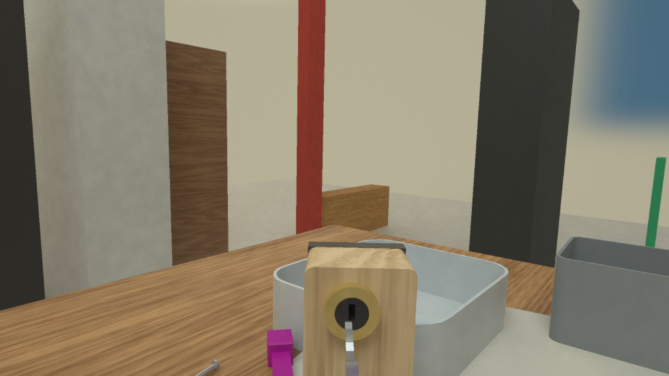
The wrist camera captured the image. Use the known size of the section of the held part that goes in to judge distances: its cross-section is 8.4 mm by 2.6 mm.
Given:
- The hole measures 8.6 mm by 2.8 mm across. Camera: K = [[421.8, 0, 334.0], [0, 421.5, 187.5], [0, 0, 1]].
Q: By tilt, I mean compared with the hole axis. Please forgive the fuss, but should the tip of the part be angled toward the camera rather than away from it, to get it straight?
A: No
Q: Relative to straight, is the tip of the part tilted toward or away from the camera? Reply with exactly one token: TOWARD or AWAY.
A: TOWARD
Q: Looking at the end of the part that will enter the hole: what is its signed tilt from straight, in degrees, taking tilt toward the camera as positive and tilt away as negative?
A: 10°
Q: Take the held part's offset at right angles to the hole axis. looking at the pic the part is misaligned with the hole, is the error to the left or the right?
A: to the left
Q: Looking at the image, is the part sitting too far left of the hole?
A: Yes
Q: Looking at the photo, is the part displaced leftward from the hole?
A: Yes
